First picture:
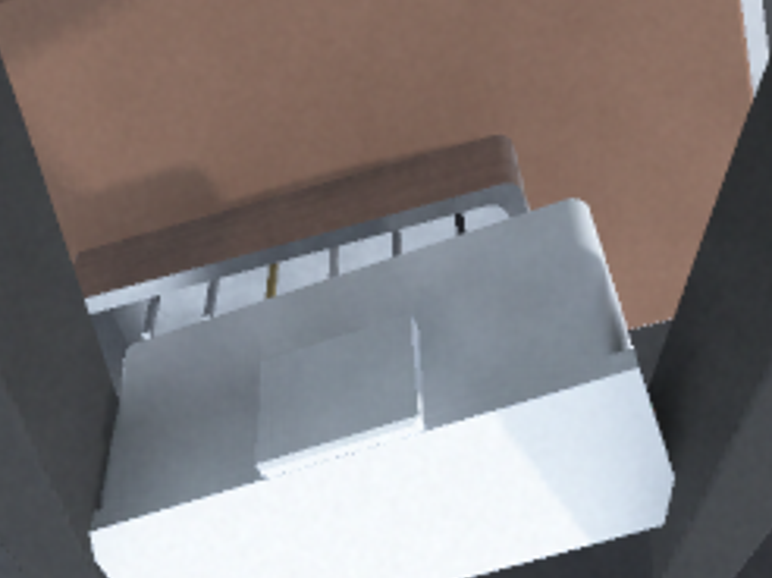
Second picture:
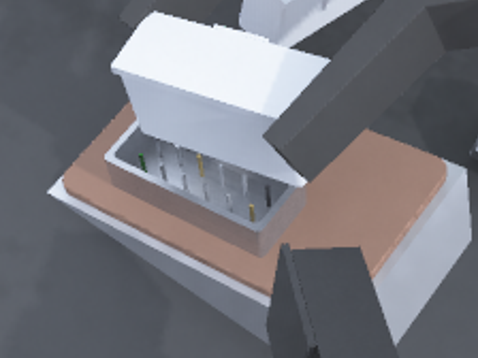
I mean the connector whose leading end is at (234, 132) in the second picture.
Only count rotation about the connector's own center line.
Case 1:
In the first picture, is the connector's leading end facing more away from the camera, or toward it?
away
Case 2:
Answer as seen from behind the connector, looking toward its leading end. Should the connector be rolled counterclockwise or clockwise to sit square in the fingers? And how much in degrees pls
clockwise, 21.6 degrees
